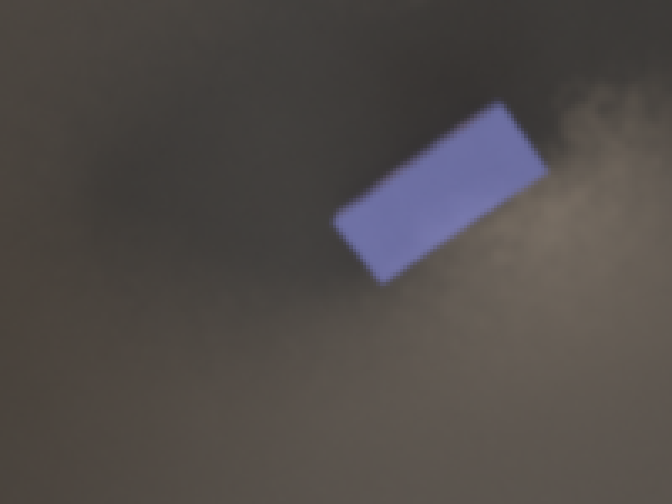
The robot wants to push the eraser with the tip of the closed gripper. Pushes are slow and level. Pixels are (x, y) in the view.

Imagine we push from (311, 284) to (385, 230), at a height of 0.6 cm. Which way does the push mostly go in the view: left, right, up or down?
right

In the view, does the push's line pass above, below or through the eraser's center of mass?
Through it

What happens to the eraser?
It slides along with almost no turn.
